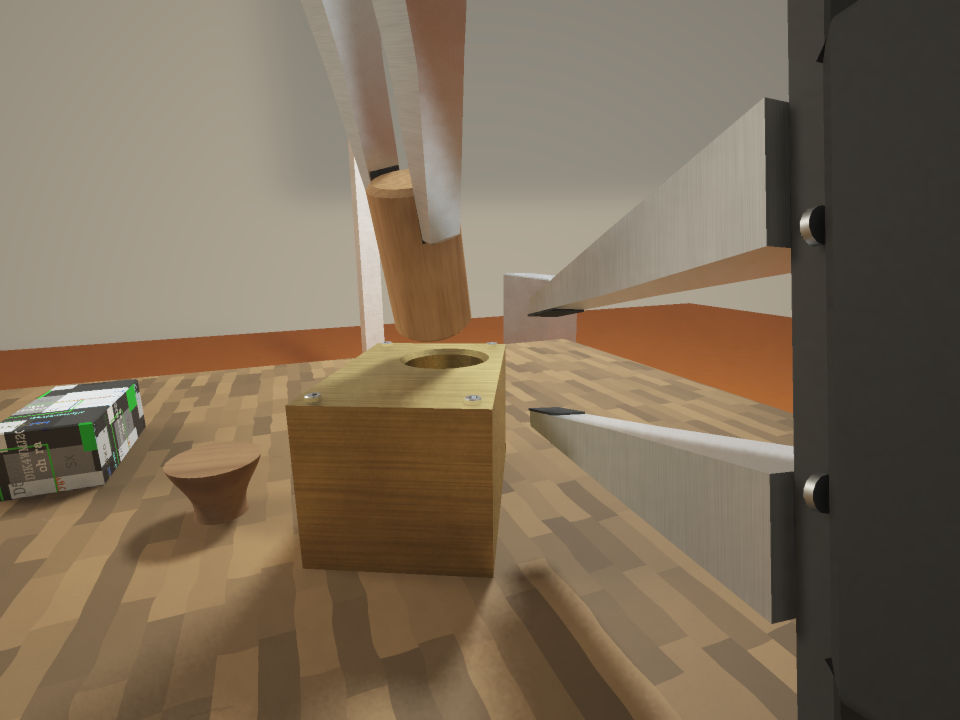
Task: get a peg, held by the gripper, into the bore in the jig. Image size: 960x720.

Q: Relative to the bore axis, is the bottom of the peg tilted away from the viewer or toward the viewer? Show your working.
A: If it were straight, the peg would be seen about 81° from end-on
It's seen about 60° from end-on
Its upper end leans 81 - 60 = 21° toward the viewer, so its bottom points away from the viewer
So: Away
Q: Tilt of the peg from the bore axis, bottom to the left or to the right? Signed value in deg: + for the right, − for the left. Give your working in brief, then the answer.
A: Bottom at (434, 324)
50 mm back along its center line: (411, 191)
If it were straight, that would be at (429, 185)
The difference has a component of 16.7 px to the left
At about 2.96 px/mm, that's 16.7 / 2.96 = 5.6 mm
Its upper end leans asin(5.6 / 50) = 6° that way, so its bottom points to the right
So: 6
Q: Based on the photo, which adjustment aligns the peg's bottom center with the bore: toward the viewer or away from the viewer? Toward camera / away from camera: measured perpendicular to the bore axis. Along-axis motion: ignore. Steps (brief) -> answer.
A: Bottom at (434, 324), bore at (444, 357)
Gap along the axis ≈ 12.2 mm
Pushed straight in, it lands at (435, 355)
Its miss has a component of 2.5 px away from the viewer
Scale that way ≈ 0.58 px/mm
Offset = 2.5 / 0.58 = 4.3 mm
So: Toward
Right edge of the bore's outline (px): (483, 356)
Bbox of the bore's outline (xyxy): [404, 349, 483, 367]
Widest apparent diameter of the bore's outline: 79 px
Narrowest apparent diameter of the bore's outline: 18 px
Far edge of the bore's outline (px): (443, 349)
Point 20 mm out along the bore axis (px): (442, 304)
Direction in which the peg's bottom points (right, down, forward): [0.09, 0.82, 0.57]
